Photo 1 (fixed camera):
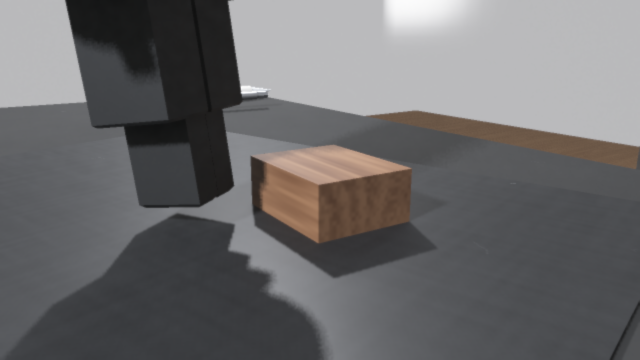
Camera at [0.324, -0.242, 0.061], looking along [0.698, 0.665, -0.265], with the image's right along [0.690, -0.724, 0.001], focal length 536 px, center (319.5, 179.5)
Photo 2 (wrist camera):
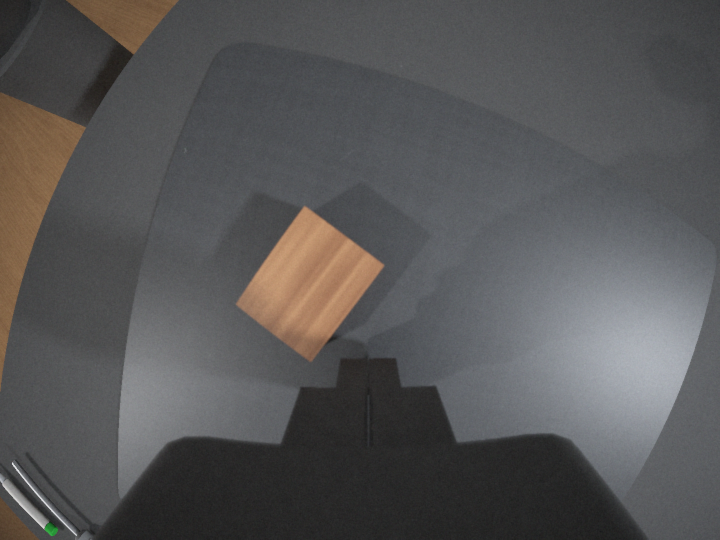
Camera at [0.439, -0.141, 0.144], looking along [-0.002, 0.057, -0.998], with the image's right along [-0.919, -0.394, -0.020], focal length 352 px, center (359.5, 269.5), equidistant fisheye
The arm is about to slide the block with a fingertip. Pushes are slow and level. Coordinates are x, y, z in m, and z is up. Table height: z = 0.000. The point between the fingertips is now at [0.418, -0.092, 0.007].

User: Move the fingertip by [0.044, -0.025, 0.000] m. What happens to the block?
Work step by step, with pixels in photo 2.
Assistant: The push goes from [368, 381] to [292, 285].
In photo 2, it goes mostly up.
The center of mass is at [310, 283].
The push's line passes left of the center of mass.
Pushing up, left of the center of mass, turns it clockwise.
Answer: It slides, and turns clockwise by about 55° (seen from above).

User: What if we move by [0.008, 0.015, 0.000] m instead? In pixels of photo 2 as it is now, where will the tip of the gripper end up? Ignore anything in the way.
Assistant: [336, 403]
